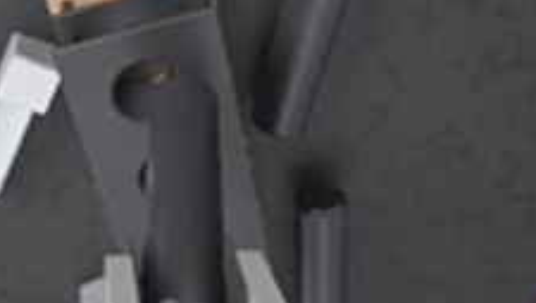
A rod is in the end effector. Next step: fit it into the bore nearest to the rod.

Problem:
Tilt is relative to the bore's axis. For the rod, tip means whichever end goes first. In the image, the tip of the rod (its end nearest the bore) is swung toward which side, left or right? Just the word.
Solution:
right
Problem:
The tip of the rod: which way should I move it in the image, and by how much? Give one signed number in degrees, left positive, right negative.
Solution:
7°
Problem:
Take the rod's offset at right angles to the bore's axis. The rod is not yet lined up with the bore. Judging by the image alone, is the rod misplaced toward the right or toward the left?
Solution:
Toward the right
